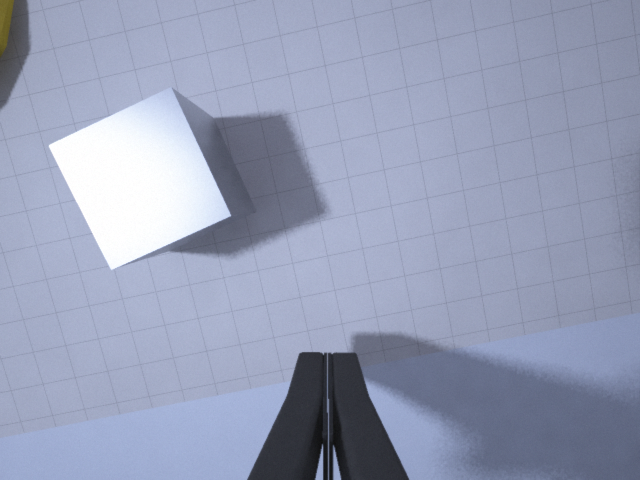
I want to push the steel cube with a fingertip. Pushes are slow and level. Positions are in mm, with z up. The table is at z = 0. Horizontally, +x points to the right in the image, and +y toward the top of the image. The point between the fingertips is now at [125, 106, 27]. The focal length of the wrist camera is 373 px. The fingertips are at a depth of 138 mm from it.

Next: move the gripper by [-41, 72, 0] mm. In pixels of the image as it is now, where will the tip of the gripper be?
[212, 177]

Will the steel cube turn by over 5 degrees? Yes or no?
Yes

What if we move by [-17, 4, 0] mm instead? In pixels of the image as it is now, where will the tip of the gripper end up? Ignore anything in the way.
[282, 363]

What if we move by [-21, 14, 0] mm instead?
[271, 339]

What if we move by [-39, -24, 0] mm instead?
[225, 435]
